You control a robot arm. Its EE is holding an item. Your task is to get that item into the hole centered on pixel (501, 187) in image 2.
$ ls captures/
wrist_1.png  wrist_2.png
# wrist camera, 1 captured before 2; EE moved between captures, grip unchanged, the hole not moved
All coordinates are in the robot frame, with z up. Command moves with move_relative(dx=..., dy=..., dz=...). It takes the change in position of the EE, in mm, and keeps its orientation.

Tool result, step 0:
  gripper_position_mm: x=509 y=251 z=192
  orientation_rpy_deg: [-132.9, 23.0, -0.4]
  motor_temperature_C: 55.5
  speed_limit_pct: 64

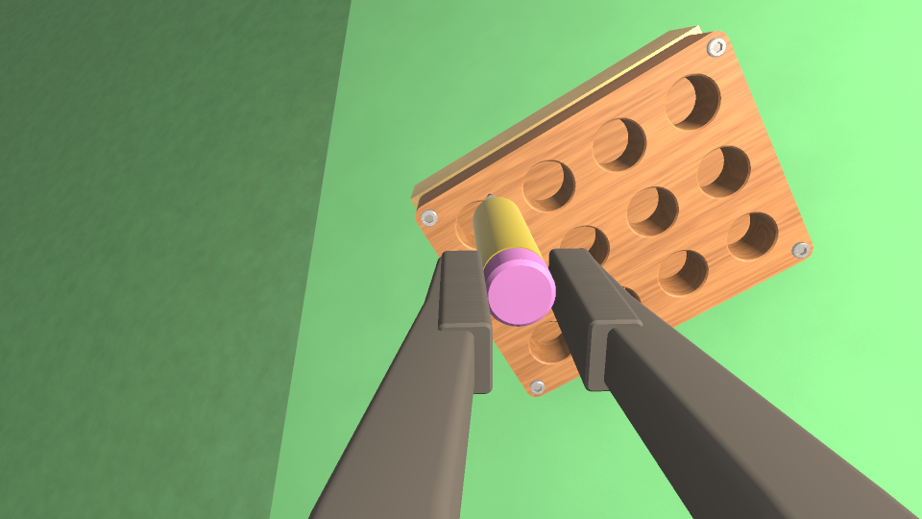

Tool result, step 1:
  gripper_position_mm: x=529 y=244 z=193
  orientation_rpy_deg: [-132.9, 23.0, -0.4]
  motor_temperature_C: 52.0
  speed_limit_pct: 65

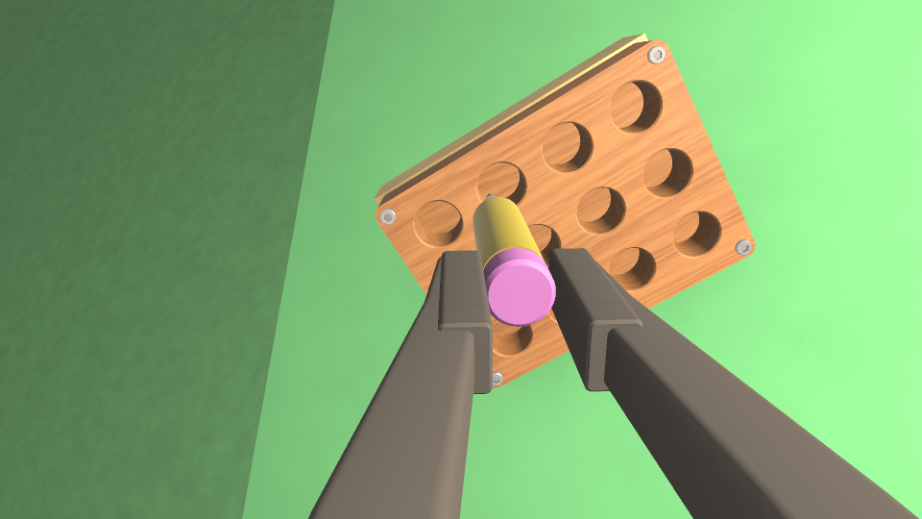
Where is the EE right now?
x=529 y=244 z=193
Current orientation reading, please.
[-132.9, 23.0, -0.4]
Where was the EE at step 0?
x=509 y=251 z=192
